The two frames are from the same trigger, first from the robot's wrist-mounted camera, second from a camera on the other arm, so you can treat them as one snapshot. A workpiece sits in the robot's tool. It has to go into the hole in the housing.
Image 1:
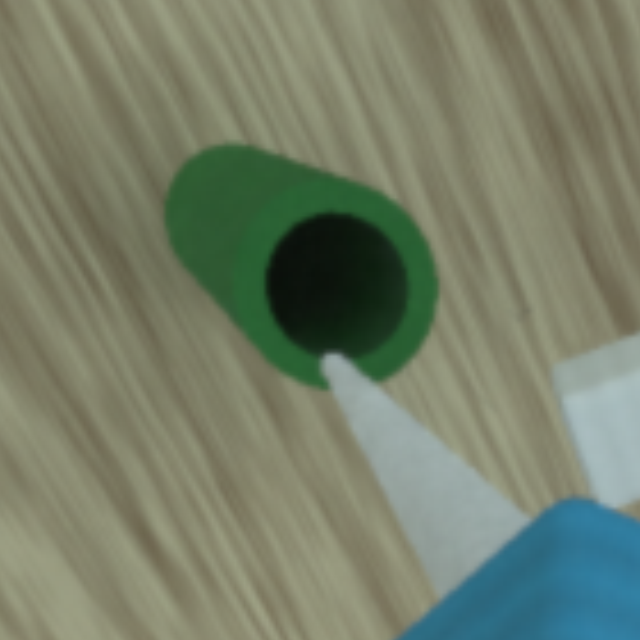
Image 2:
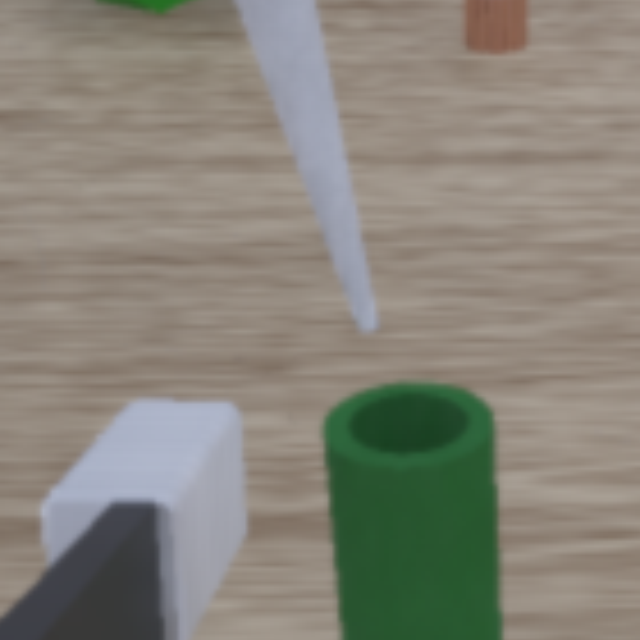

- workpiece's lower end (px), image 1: (333, 365)
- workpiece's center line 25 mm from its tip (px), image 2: (294, 66)
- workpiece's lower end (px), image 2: (368, 326)
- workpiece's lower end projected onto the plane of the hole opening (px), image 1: (316, 349)
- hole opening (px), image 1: (337, 287)
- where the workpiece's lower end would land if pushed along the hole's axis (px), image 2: (374, 404)
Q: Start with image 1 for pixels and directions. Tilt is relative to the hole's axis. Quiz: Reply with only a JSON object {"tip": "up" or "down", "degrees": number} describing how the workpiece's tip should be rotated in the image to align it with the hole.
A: {"tip": "down", "degrees": 10}
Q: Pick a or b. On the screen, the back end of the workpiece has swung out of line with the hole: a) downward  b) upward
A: a
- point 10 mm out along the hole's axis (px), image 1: (362, 304)
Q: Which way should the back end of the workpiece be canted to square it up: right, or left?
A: It should be canted left.
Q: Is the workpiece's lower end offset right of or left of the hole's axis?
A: left
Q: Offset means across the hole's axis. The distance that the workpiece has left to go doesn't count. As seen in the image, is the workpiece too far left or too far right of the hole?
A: Too far left
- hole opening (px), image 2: (408, 422)
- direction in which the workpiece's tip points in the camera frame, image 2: [0.19, 0.84, 0.51]
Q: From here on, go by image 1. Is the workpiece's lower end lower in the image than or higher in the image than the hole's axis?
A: lower
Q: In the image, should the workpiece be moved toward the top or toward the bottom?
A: Top
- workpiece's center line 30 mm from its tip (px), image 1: (460, 526)
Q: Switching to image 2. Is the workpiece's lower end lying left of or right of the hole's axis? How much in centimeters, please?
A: left, 0.30 cm
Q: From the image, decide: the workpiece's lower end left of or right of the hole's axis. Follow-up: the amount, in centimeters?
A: left, 0.30 cm
